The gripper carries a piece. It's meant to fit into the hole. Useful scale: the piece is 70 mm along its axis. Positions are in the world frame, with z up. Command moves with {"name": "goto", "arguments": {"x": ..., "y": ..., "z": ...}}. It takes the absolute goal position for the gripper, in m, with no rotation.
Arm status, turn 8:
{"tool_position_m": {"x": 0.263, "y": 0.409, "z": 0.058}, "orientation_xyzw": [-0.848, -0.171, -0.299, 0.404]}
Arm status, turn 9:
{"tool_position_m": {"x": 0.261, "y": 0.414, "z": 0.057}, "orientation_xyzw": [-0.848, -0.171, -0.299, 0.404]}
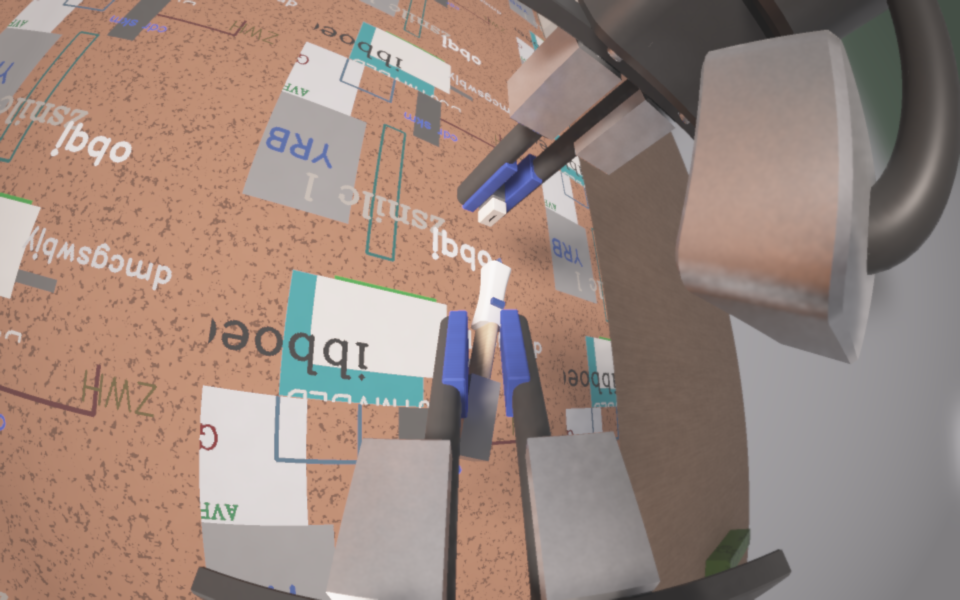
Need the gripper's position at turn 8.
{"x": 0.263, "y": 0.409, "z": 0.058}
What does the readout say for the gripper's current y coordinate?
0.414
